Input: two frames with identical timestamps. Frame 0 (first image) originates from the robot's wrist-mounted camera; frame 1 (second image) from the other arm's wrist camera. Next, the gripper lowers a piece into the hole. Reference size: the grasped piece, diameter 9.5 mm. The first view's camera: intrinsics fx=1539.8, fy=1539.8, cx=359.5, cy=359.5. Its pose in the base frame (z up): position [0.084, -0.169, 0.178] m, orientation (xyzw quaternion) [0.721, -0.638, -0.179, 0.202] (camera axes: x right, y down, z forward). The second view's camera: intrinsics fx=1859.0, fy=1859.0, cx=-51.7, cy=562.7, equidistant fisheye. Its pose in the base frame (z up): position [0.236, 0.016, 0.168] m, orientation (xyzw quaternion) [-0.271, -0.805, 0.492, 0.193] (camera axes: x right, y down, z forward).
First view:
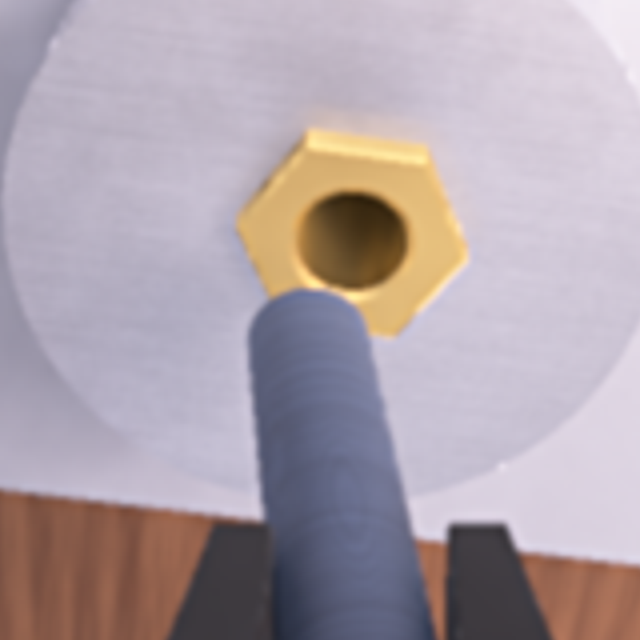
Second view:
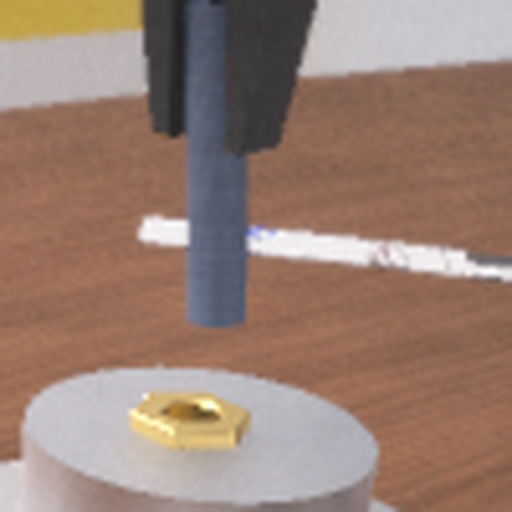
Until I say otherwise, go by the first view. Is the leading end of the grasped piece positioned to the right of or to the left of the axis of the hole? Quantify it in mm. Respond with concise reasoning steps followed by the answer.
Leading end at [307, 340], hole at [352, 245]
Gap along the axis ≈ 16.9 mm
Pushed straight in, it lands at [313, 242]
Its miss has a component of 39.1 px left
Scale that way ≈ 11.47 px/mm
Offset = 39.1 / 11.47 = 3.4 mm
Answer: left, 3.4 mm

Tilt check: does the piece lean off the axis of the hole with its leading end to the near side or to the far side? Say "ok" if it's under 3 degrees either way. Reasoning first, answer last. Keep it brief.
If it were straight, the piece would be seen about 31° from end-on
It's seen about 31° from end-on
Its tail end leans 31 - 31 = 0°
Answer: ok

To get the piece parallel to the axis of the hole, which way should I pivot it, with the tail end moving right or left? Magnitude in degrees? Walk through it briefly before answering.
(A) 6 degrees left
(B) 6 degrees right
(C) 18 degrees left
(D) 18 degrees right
Leading end at [307, 340]
30 mm back along its center line: [347, 588]
If it were straight, that would be at [293, 591]
The difference has a component of 53.2 px right
At about 16.35 px/mm, that's 53.2 / 16.35 = 3.3 mm
Its tail end leans asin(3.3 / 30) = 6° that way, so its leading end points left
Answer: A
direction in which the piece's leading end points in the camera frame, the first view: [-0.11, -0.52, 0.85]
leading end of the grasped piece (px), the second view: [217, 319]
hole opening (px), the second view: [191, 410]
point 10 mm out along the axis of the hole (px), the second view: [197, 353]
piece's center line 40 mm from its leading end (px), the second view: [217, 71]
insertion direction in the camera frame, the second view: [-0.04, 0.90, 0.44]
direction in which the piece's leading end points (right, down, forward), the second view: [0.03, 0.93, 0.37]
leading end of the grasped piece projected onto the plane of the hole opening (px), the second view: [206, 417]

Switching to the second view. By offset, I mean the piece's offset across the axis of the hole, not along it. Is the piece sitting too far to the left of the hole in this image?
No

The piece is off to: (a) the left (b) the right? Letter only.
b
